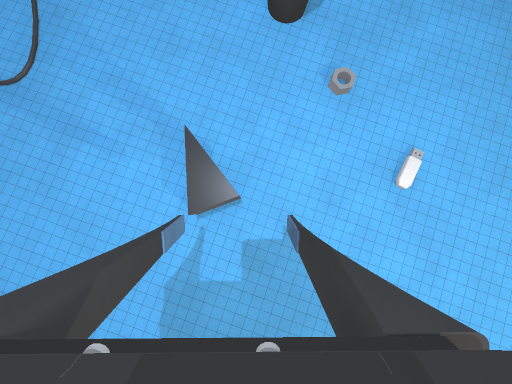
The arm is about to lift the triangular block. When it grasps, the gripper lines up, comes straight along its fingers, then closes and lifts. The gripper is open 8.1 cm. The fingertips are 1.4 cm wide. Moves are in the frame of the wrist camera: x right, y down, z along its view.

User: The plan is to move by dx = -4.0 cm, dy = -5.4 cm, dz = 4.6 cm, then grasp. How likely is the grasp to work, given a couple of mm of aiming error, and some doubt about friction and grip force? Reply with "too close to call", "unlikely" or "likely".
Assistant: too close to call

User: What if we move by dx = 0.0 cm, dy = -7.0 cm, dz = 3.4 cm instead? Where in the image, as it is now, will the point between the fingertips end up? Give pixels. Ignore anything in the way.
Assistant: (239, 144)

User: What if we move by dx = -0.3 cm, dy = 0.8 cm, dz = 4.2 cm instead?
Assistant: (236, 224)

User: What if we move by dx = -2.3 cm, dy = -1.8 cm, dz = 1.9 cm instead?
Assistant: (211, 199)

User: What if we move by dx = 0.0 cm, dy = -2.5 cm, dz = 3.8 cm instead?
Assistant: (239, 191)
